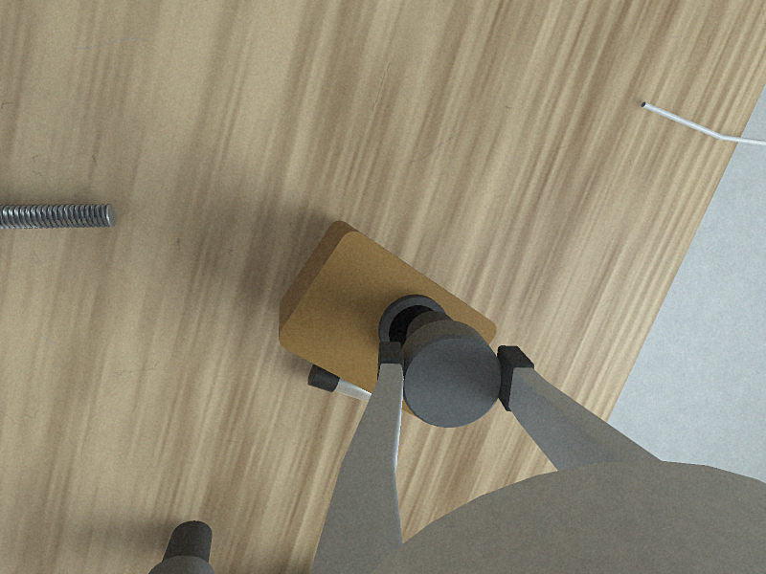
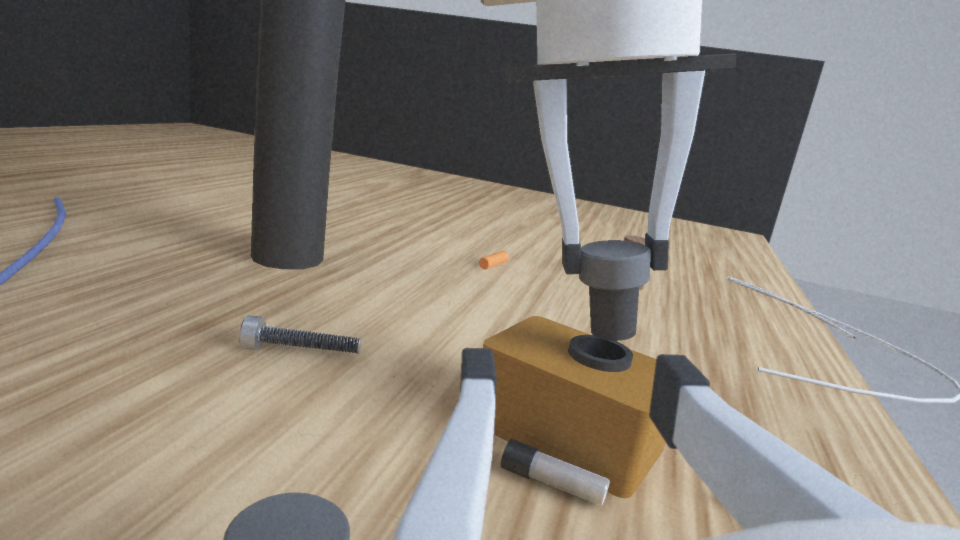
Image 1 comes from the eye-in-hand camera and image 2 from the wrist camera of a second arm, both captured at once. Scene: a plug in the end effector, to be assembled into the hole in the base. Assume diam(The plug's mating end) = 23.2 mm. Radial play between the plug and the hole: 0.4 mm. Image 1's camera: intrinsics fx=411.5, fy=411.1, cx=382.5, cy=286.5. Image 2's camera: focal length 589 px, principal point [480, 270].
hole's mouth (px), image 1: [415, 331]
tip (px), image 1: [432, 335]
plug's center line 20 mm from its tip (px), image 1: [440, 355]
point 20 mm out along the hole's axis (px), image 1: [431, 349]
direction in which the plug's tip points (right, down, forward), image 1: [-0.04, -0.24, 0.97]
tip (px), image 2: [613, 331]
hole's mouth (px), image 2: [601, 348]
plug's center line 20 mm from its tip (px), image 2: [613, 292]
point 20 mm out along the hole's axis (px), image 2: [609, 310]
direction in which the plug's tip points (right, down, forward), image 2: [0.06, 0.95, 0.30]
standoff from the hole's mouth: 9 mm
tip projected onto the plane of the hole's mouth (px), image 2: [609, 348]
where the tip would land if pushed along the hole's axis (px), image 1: [425, 328]

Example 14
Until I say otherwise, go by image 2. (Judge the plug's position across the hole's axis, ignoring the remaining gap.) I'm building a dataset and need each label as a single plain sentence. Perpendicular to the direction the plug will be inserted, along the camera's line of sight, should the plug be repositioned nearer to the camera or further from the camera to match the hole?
It should be repositioned nearer to the camera.

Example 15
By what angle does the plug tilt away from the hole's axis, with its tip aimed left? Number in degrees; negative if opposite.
-11

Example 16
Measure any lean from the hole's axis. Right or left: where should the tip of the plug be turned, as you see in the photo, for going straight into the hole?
left

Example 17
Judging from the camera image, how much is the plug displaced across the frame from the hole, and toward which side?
4 mm toward the right
